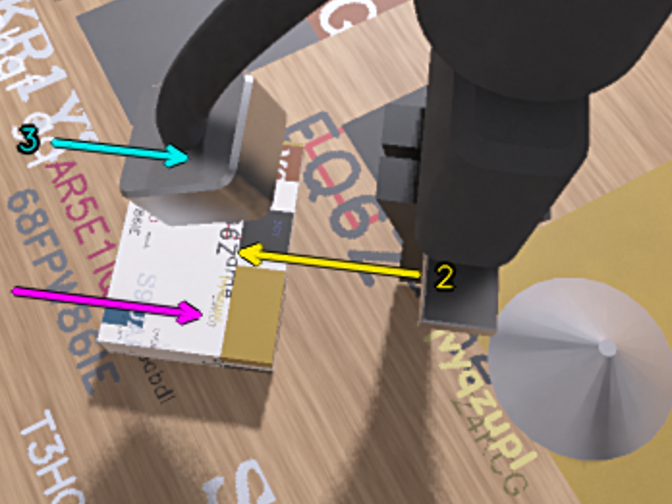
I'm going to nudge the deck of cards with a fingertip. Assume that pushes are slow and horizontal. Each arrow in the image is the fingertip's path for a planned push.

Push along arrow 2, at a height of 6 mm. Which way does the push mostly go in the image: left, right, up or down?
left

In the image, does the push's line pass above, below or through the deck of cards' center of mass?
Through it

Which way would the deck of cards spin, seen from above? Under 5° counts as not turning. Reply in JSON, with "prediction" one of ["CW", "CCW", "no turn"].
{"prediction": "no turn"}
